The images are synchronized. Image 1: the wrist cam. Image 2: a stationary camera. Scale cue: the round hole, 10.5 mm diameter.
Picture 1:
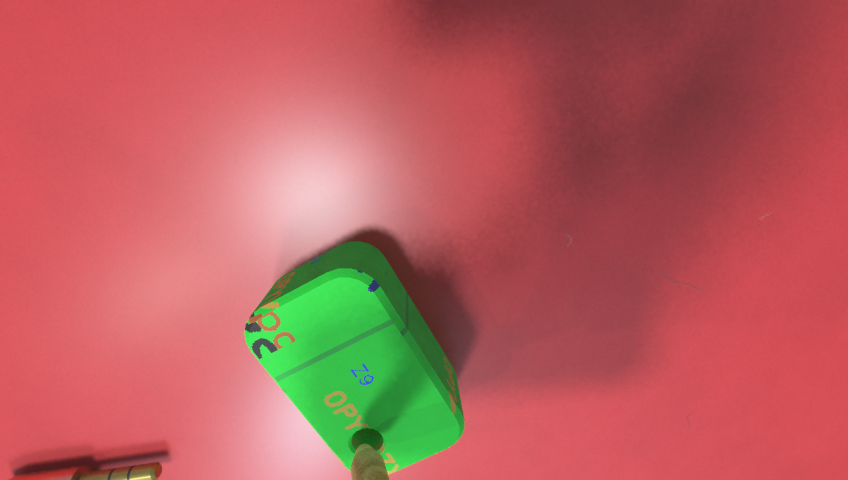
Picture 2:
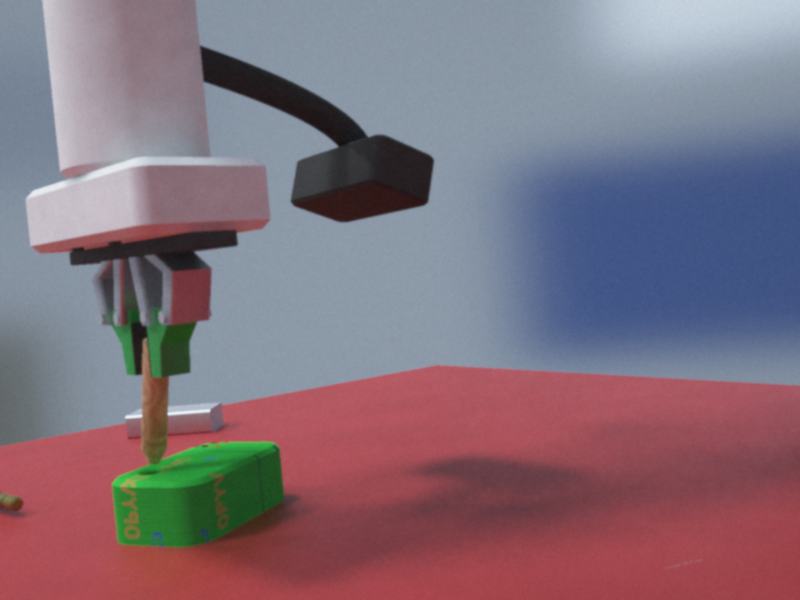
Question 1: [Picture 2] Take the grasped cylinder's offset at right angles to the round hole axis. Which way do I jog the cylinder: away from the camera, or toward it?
toward

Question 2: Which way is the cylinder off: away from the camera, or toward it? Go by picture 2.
away

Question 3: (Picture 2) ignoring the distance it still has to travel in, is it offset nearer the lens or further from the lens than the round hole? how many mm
further from the lens, 1.1 mm

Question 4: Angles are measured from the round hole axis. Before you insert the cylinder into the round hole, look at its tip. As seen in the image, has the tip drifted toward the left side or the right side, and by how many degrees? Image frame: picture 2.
The left side, 6 degrees

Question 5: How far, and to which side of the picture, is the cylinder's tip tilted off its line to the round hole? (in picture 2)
6° to the left

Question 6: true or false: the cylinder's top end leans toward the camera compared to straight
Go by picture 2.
true

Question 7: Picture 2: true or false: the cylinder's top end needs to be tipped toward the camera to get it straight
false

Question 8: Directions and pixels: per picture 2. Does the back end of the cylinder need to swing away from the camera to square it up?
Yes
